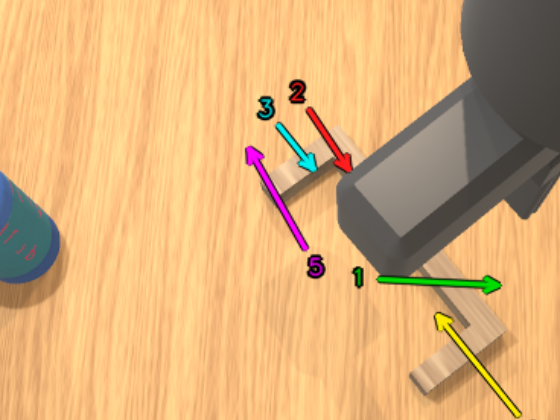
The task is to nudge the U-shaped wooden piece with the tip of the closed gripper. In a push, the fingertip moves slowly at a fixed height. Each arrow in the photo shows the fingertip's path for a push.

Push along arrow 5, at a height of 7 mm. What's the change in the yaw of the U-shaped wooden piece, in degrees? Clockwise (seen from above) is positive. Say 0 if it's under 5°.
14
